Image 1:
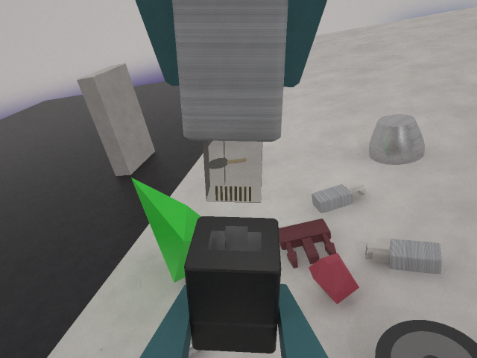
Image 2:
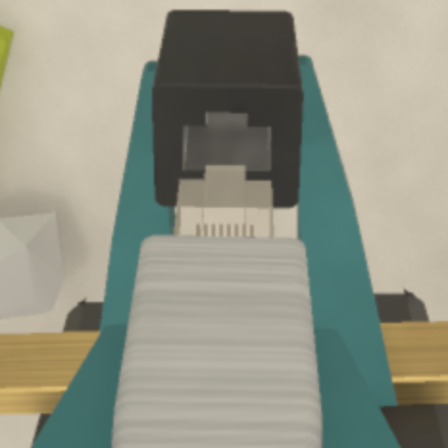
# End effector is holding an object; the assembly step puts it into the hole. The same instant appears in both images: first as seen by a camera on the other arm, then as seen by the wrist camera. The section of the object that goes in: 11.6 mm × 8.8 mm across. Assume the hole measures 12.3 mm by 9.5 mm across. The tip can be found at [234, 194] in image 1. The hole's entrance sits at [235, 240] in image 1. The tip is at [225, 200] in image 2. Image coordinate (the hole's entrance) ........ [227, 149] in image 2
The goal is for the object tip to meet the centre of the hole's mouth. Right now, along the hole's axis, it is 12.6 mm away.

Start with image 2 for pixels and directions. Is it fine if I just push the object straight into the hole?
Yes. It's lined up and straight, so push it straight in.
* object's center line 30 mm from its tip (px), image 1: [232, 50]
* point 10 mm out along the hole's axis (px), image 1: [234, 204]
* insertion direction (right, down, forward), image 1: [0.00, 0.88, 0.48]
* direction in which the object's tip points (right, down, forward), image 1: [0.00, 0.88, 0.48]
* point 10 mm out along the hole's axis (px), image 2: [225, 189]
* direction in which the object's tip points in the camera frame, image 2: [0.02, -0.40, 0.92]
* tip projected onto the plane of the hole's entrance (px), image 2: [227, 149]
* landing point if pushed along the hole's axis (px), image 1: [235, 240]
